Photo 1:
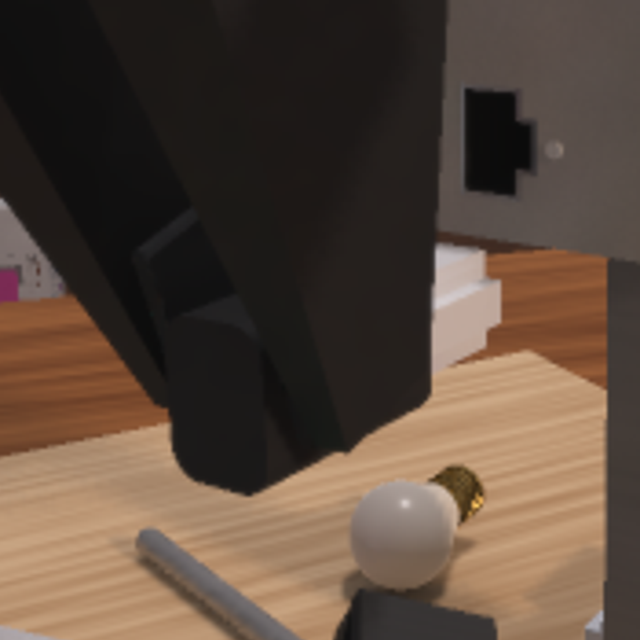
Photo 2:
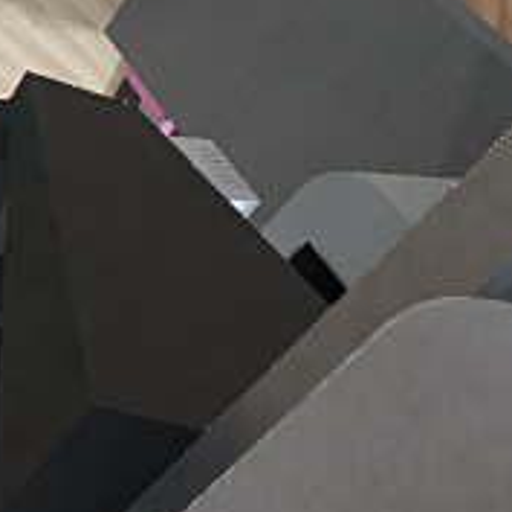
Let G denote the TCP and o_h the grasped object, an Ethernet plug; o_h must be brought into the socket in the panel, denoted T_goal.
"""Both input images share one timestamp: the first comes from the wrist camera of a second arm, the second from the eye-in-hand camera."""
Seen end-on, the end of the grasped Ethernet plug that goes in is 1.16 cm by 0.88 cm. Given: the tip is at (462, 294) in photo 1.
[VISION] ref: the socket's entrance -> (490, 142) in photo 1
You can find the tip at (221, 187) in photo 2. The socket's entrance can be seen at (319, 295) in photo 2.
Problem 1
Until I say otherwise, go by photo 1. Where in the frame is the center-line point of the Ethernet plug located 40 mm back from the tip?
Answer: (233, 397)
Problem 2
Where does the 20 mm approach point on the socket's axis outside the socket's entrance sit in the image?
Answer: (389, 174)
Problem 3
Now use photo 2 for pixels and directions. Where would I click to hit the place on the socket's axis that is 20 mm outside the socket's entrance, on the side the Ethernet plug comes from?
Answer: (206, 297)
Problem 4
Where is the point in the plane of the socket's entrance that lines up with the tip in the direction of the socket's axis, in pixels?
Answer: (245, 188)
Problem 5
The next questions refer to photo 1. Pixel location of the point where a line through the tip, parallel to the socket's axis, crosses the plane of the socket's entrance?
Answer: (484, 284)
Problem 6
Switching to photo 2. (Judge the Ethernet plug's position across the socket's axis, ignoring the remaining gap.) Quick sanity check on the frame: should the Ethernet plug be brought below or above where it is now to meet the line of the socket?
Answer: Below
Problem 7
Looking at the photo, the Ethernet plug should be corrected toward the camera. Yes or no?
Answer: Yes
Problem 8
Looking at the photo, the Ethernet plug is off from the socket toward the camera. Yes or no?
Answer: No
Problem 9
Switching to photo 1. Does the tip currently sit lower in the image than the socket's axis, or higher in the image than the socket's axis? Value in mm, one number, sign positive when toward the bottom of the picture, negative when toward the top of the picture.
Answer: 15.3
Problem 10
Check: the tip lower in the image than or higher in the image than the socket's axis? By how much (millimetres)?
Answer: lower, 15.3 mm
